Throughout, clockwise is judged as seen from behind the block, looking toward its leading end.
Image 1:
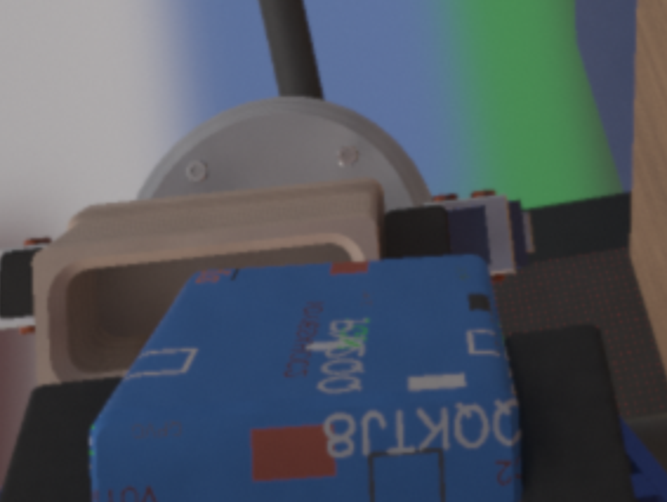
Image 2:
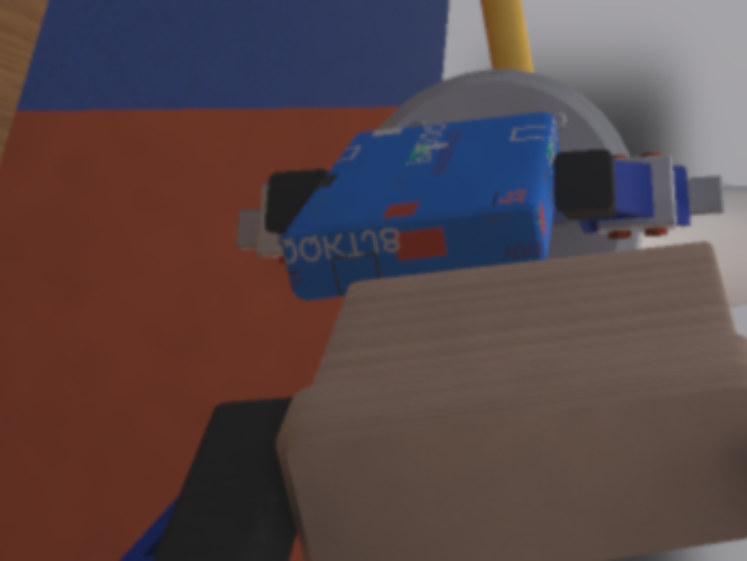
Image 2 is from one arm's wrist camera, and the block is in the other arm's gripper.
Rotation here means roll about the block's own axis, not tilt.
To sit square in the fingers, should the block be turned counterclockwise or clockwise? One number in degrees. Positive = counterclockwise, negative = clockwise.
3
